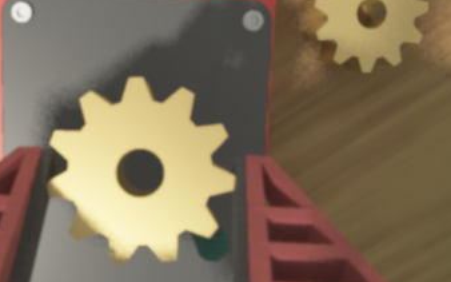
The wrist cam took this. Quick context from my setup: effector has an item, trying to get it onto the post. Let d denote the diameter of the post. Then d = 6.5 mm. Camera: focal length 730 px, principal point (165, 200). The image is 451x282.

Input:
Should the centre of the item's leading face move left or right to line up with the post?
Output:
right
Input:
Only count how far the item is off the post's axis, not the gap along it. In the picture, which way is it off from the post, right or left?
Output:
left
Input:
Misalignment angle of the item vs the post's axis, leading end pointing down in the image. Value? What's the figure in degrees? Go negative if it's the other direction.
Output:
7
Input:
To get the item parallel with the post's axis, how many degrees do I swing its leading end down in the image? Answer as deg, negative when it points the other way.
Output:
-7
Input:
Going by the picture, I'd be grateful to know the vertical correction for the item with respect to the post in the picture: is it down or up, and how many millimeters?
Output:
Down, 16.6 mm
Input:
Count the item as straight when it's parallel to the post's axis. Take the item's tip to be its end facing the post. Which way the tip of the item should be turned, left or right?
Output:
It should be turned to the left.
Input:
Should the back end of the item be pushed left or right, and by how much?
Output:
Right, 6°
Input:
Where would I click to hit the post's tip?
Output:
(212, 245)
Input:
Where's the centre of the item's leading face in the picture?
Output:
(145, 168)
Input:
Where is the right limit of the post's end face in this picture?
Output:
(229, 245)
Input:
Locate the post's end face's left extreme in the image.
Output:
(196, 246)
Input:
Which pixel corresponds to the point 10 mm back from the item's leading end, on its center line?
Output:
(142, 171)
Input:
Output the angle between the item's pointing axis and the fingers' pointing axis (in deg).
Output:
40
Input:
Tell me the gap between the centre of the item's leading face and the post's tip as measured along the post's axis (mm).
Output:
5.3
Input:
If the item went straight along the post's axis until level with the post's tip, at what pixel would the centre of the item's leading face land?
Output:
(144, 163)
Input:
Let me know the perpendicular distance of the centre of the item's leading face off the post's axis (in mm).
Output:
21.4
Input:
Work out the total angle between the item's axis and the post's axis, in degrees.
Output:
9
